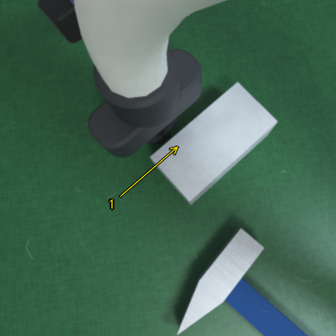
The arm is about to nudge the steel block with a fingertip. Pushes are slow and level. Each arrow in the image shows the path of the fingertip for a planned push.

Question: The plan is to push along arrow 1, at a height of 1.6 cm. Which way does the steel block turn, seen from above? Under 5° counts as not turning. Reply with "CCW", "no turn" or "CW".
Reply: CW
